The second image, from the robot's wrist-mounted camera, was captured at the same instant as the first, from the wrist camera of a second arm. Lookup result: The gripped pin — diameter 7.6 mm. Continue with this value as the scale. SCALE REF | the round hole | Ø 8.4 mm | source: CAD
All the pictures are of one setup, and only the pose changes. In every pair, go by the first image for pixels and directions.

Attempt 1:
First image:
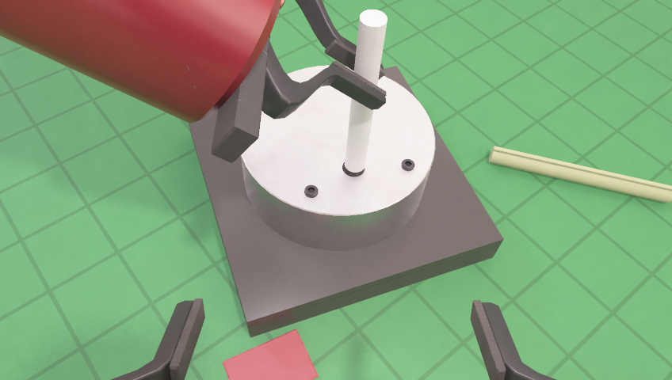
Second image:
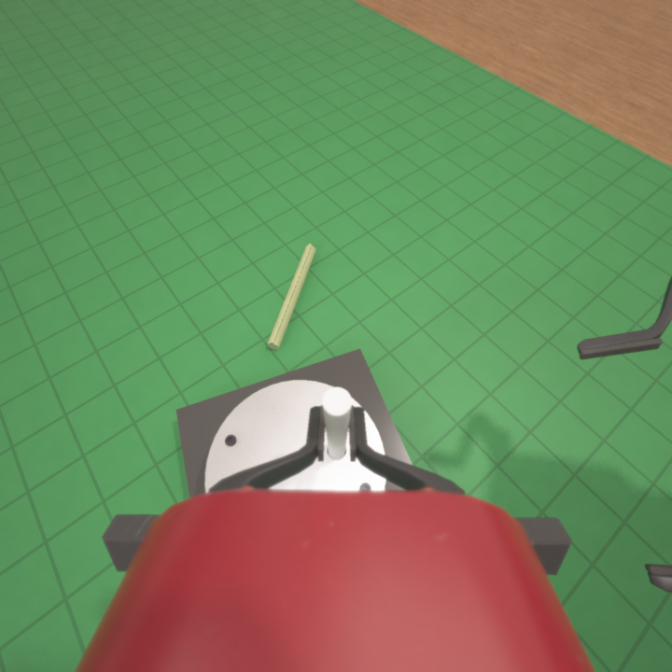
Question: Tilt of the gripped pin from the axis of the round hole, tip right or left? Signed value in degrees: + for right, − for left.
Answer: 0
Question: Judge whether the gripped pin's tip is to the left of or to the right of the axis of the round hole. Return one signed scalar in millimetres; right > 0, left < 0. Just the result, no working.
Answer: 0.3
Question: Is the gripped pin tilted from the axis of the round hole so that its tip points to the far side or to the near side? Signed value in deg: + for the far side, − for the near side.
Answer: -1
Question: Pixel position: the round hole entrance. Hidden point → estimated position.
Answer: (353, 167)
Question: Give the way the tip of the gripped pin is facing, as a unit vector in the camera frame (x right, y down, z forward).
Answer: [-0.05, 0.58, 0.81]

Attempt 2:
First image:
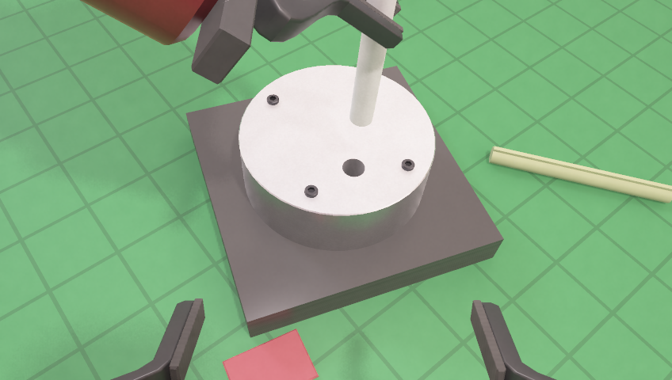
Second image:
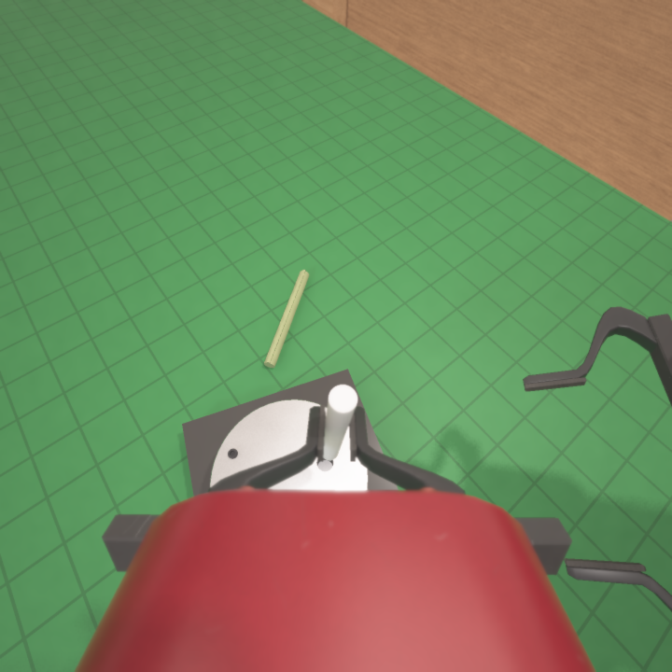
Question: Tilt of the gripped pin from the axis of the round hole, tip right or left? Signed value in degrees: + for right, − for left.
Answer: -2
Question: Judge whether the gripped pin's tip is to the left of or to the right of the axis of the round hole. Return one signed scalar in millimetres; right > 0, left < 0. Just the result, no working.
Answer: 0.3
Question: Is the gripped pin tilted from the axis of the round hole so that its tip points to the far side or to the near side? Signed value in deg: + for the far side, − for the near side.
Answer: 2
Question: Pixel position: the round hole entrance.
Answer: (353, 167)
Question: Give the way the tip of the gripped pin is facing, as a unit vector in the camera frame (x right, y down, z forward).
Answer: [-0.08, 0.54, 0.84]

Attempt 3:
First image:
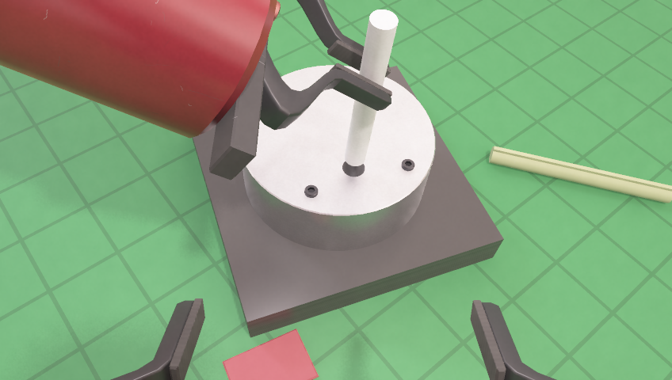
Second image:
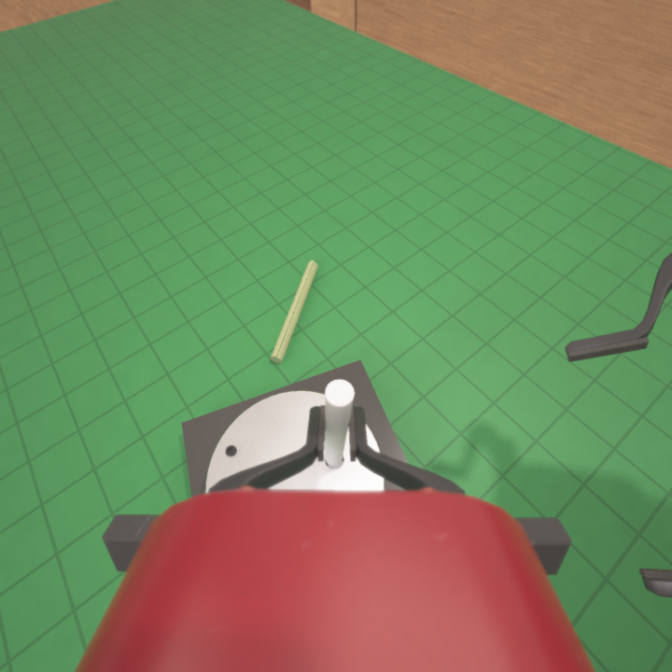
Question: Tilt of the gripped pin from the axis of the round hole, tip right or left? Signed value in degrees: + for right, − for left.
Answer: -3
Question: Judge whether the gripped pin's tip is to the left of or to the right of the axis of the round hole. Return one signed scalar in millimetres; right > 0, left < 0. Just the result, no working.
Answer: 0.0
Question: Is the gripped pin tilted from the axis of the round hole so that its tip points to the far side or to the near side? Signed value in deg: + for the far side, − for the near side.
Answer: 4
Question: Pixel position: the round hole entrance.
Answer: (353, 167)
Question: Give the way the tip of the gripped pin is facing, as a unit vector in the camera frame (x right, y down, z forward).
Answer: [-0.09, 0.51, 0.85]

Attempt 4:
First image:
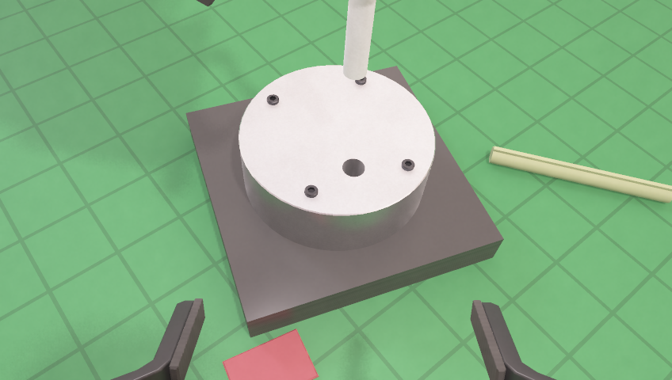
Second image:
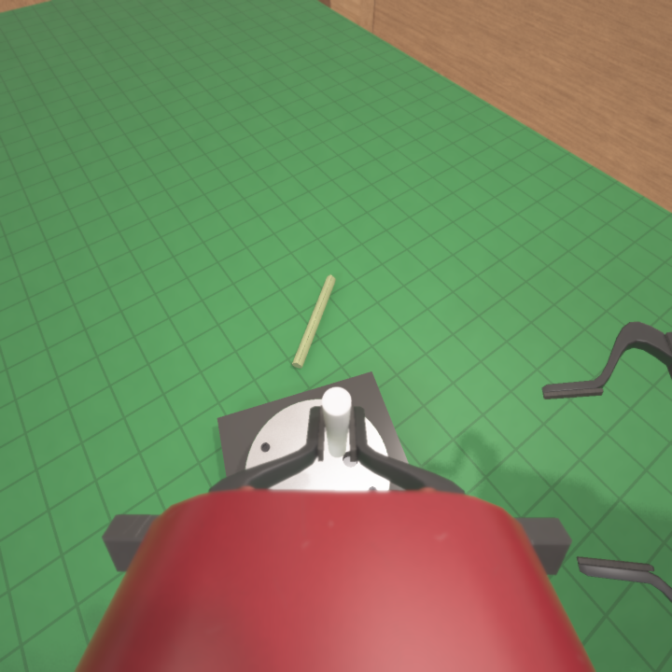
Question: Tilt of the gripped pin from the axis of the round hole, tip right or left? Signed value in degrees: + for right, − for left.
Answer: 0
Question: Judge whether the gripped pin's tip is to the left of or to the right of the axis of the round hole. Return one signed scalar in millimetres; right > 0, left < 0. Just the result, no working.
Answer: -3.3
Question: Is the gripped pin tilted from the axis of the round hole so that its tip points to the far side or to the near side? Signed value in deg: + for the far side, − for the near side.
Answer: 0
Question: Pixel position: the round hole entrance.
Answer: (353, 167)
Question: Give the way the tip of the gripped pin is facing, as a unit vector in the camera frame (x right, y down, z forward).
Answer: [-0.05, 0.58, 0.81]

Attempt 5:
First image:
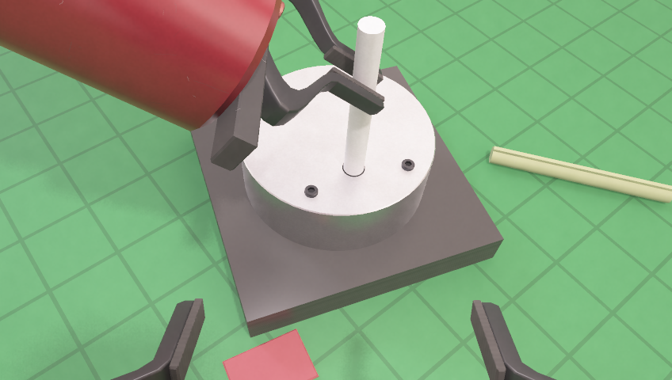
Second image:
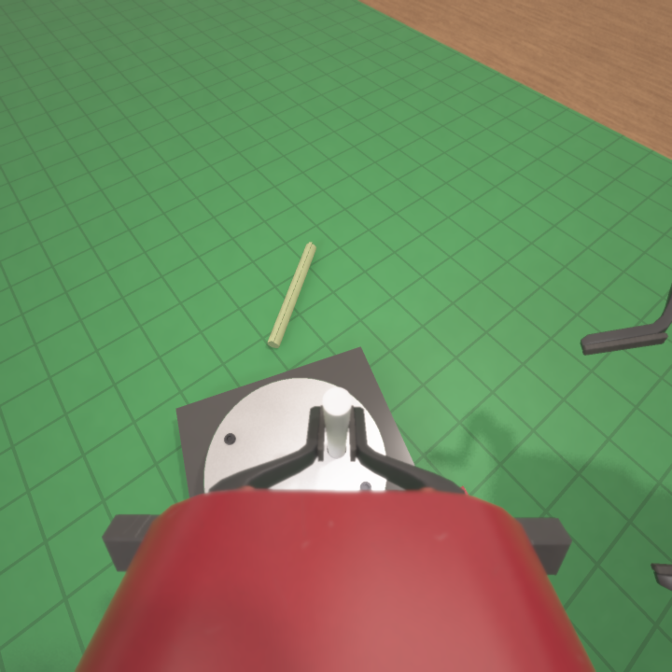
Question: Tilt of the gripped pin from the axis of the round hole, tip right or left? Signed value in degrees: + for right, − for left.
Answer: 0
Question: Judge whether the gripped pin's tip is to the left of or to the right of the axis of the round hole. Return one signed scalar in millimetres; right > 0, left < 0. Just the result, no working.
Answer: 0.0
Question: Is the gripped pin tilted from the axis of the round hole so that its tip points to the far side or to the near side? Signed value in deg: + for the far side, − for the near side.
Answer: 0
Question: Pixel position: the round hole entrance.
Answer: (353, 167)
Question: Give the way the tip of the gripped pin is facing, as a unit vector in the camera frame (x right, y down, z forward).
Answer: [-0.05, 0.58, 0.82]
